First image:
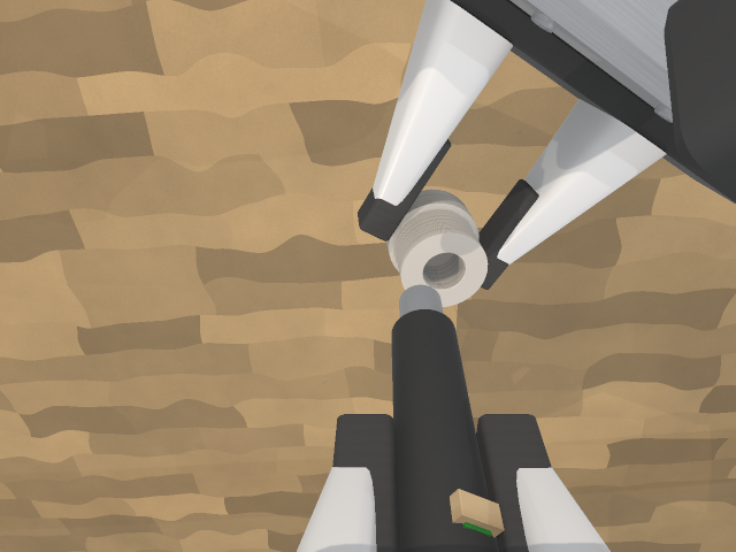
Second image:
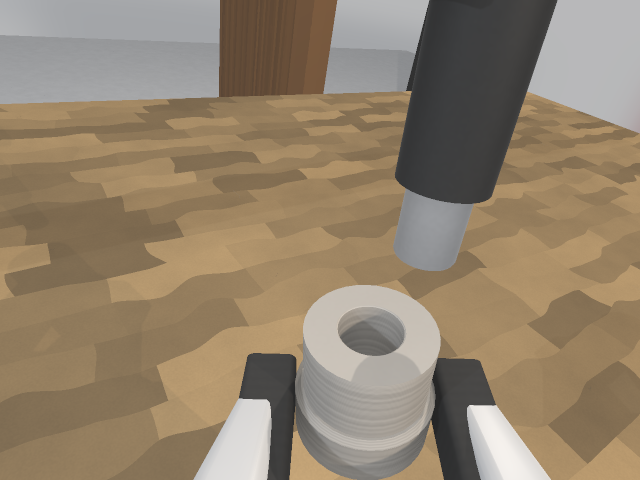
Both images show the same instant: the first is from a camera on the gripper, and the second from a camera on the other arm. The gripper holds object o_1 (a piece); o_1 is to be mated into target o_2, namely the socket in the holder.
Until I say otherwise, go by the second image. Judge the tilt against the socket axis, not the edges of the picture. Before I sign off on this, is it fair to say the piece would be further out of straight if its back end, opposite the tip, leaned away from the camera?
Yes

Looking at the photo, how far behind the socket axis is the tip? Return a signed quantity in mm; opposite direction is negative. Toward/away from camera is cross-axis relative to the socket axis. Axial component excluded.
+5

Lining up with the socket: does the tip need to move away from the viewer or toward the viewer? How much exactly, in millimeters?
Toward, 5 mm

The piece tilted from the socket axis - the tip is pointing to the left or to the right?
Left

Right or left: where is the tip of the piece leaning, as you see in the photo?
left

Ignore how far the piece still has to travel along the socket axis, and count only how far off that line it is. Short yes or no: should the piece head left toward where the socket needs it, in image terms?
Yes

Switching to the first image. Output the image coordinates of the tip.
[419, 301]

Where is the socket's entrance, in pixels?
[444, 271]

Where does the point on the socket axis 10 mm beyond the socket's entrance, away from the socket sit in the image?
[453, 294]

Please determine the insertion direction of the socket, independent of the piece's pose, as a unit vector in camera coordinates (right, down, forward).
[-0.08, -0.54, 0.83]

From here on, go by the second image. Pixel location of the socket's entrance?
[371, 328]

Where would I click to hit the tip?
[423, 254]

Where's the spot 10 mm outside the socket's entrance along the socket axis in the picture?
[376, 280]

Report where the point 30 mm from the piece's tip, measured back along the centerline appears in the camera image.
[481, 38]

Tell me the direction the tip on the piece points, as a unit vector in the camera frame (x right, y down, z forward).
[-0.10, 0.85, 0.51]

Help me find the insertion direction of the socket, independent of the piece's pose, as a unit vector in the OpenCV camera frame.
[-0.02, 0.83, 0.56]

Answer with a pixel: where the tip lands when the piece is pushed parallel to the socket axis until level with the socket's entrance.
[412, 312]

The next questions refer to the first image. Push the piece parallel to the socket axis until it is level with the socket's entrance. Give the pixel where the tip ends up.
[411, 272]
